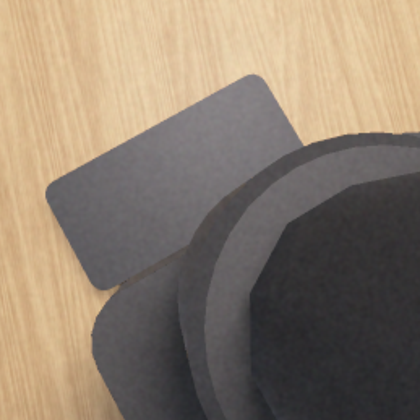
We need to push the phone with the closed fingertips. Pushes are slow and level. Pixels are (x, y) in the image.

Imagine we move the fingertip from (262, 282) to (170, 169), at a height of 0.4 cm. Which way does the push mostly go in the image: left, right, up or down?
up

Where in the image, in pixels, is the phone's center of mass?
(179, 180)

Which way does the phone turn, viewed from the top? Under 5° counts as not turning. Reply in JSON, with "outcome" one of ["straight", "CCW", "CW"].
{"outcome": "straight"}
